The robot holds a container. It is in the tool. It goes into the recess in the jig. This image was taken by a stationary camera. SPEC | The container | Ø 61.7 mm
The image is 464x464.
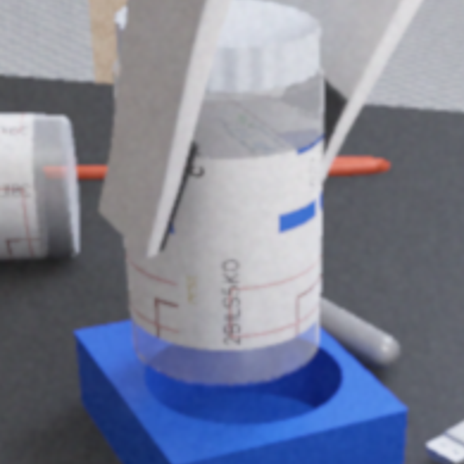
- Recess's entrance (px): (244, 373)
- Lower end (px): (226, 343)
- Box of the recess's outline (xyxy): [144, 329, 342, 424]
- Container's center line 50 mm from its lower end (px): (223, 203)
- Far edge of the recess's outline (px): (243, 329)
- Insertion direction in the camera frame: [-0.07, 0.83, 0.55]
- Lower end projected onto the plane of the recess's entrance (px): (227, 372)
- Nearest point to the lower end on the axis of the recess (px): (244, 345)
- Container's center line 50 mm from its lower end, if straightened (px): (223, 203)
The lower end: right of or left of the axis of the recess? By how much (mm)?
Left, 6 mm
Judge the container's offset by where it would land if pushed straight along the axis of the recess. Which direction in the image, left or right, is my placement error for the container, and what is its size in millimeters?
Left, 6 mm
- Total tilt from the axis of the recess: 0°
